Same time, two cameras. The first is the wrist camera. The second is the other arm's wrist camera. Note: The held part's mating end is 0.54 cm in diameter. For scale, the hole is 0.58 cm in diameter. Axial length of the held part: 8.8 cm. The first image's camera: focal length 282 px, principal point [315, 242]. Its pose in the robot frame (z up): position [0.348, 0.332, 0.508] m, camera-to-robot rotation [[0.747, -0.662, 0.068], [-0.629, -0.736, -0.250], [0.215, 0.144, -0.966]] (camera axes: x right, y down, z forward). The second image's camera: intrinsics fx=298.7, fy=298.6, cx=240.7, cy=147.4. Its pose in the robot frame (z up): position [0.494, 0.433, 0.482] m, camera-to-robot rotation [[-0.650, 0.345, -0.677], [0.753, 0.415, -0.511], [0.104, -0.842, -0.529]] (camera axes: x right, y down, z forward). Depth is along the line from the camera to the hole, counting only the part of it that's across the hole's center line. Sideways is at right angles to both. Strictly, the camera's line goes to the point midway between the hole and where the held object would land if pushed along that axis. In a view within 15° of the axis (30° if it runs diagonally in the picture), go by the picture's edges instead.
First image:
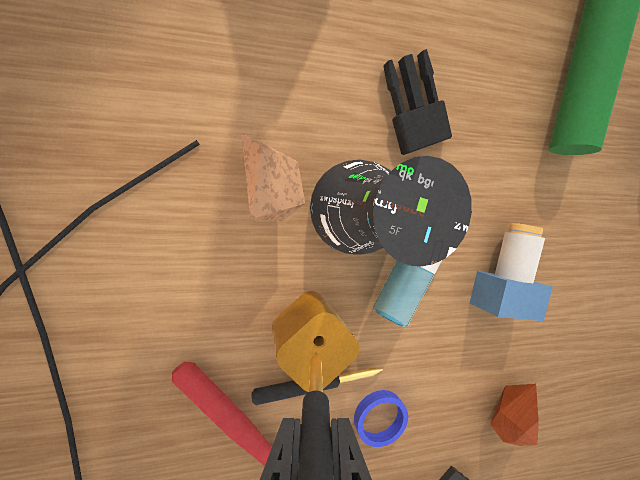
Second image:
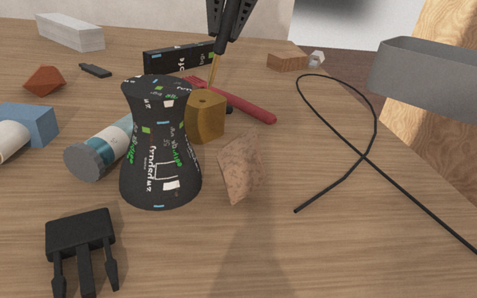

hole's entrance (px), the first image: [319, 341]
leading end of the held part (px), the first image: [315, 352]
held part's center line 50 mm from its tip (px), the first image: [315, 440]
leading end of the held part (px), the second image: [207, 89]
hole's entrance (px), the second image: [202, 100]
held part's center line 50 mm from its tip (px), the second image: [224, 31]
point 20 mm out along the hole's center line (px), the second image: [203, 78]
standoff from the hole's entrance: 10 mm
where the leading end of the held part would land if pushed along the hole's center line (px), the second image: [207, 100]
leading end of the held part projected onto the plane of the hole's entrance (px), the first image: [311, 342]
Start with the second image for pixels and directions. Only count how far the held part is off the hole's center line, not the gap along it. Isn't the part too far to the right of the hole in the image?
Yes
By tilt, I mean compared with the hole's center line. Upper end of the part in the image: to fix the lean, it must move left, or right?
left
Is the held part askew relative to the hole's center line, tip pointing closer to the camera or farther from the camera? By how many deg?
closer, 1°
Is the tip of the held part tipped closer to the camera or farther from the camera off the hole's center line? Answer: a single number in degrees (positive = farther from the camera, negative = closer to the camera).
-1
